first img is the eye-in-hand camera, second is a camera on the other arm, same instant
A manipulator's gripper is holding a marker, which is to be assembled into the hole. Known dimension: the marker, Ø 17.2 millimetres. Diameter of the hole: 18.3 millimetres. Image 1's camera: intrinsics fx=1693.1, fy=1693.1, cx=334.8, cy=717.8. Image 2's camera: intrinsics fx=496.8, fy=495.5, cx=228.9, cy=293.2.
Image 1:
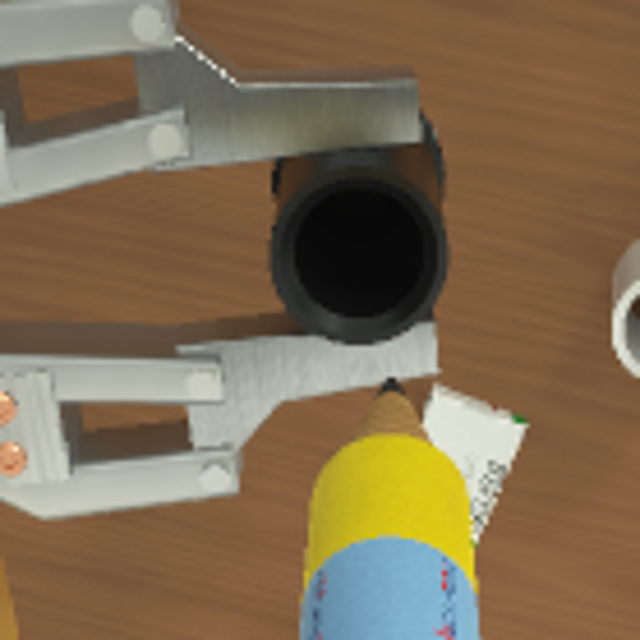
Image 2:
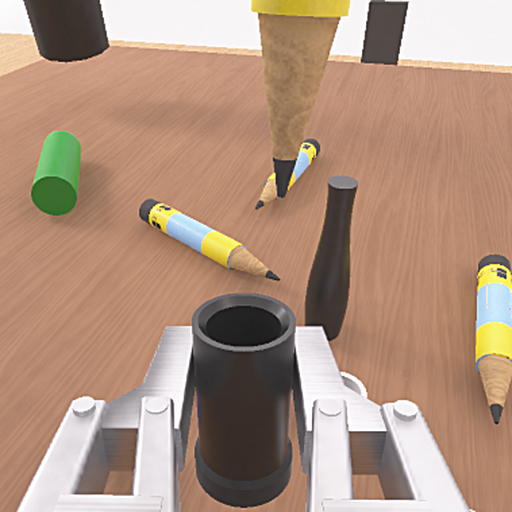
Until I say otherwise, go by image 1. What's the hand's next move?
Swing the marker's rear end 3 deg toward the camera, pivoting on its leading end. Shift the marker 3.8 mm left and 7.8 mm toward the camera. Then push it straight in.
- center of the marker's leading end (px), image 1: (391, 383)
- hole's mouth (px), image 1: (358, 258)
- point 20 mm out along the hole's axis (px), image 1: (359, 301)
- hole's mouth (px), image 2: (243, 319)
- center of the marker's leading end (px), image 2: (281, 196)
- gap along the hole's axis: 29.7 mm
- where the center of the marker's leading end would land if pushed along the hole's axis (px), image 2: (276, 311)
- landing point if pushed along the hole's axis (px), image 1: (387, 312)
